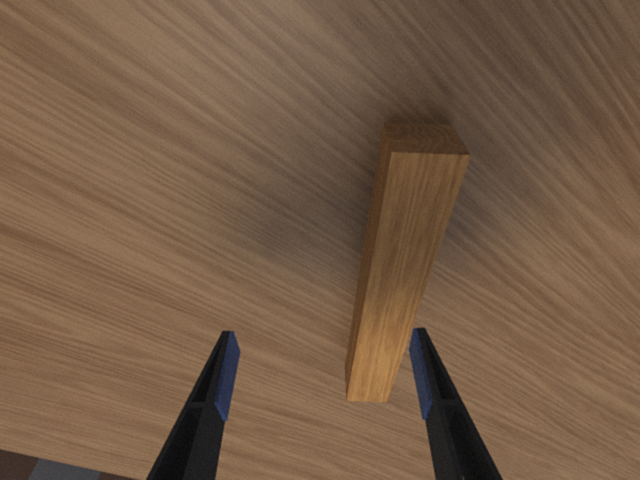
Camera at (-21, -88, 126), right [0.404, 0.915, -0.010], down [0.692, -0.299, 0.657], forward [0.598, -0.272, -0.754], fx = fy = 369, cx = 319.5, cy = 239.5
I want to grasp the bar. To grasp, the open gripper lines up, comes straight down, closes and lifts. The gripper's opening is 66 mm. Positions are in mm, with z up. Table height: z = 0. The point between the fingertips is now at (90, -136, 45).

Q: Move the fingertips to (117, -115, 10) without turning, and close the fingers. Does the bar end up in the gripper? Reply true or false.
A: true

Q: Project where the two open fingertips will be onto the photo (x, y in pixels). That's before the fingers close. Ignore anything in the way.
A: (317, 297) and (454, 295)

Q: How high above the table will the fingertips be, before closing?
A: 10 mm

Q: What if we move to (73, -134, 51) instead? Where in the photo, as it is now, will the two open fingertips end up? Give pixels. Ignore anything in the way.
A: (212, 327) and (406, 324)

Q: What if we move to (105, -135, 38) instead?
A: (262, 344) and (420, 342)
